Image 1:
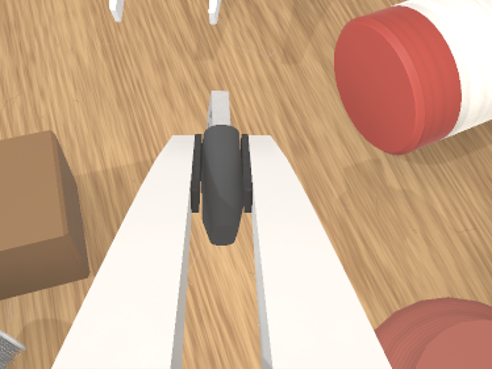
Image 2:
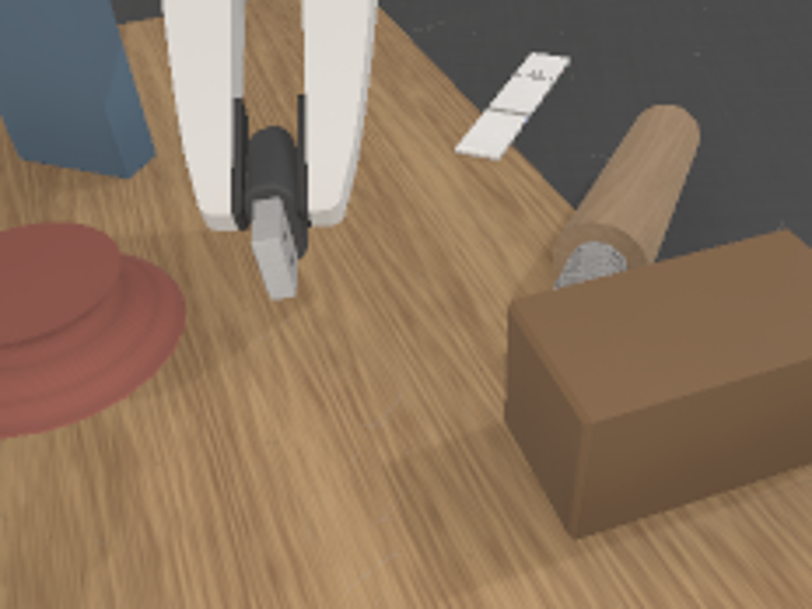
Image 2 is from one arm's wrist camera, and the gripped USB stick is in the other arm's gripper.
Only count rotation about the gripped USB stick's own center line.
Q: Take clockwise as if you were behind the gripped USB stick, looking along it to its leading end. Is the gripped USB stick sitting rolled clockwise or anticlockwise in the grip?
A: clockwise
